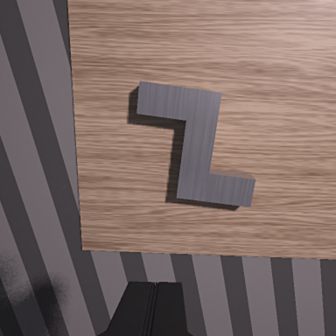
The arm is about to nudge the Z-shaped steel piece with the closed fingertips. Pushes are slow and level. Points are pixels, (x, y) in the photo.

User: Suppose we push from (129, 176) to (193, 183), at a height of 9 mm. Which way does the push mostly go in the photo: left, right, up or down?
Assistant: right

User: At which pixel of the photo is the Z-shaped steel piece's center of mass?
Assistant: (197, 145)

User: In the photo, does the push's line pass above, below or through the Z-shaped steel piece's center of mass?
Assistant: Below it

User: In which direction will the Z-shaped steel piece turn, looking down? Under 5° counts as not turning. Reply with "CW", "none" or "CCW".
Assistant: CCW
